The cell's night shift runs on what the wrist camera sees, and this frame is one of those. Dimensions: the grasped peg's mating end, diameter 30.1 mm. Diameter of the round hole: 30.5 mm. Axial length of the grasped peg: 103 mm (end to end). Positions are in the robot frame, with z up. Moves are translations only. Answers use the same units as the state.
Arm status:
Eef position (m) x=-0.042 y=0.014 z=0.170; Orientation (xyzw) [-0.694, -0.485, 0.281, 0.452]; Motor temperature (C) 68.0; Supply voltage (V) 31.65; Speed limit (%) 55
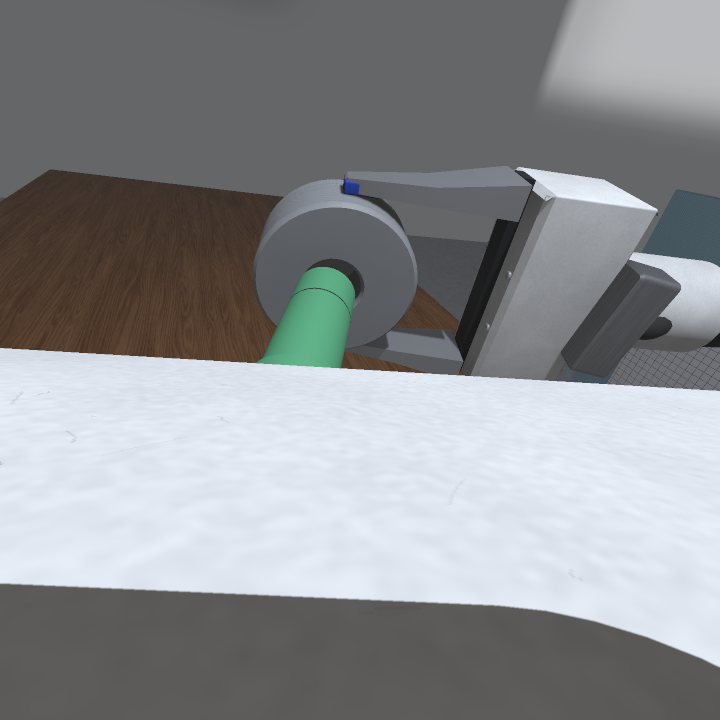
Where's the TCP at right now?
x=-0.042 y=0.014 z=0.170

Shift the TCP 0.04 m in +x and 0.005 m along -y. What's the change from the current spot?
x=0.040 y=-0.005 z=0.000
